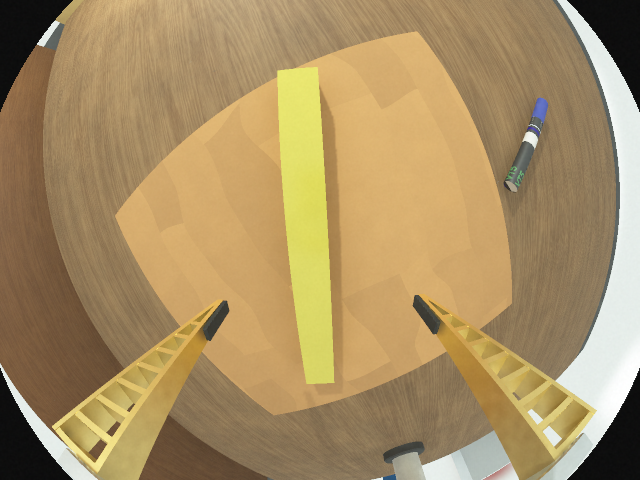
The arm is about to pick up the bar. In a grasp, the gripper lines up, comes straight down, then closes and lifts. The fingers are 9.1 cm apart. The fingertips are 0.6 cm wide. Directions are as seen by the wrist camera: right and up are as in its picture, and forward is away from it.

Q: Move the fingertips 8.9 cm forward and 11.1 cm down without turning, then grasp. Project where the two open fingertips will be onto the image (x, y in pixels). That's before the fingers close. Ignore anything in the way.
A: (275, 379) and (364, 377)

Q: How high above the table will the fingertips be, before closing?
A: 1.0 cm

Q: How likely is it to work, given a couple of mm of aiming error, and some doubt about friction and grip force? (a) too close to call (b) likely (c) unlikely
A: c

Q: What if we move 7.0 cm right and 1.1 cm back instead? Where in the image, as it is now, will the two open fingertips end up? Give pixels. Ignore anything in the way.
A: (378, 316) and (517, 290)

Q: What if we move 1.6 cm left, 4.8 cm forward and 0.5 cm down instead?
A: (234, 291) and (362, 290)

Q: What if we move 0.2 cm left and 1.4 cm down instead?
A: (227, 331) and (406, 327)

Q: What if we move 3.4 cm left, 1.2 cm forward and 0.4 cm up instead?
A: (186, 287) and (342, 289)
